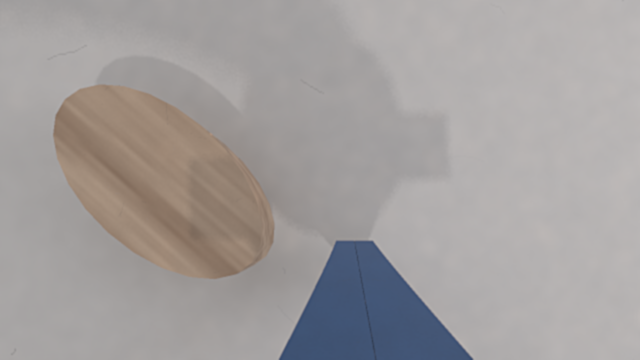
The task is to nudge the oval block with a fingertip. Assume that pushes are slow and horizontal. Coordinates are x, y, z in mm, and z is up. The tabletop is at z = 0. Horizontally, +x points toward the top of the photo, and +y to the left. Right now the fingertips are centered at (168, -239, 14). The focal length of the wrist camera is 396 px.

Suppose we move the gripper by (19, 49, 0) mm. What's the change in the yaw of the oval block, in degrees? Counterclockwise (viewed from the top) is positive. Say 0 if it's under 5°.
0

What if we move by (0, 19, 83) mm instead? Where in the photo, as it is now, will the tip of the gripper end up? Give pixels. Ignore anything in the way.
(283, 284)

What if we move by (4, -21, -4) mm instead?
(403, 245)
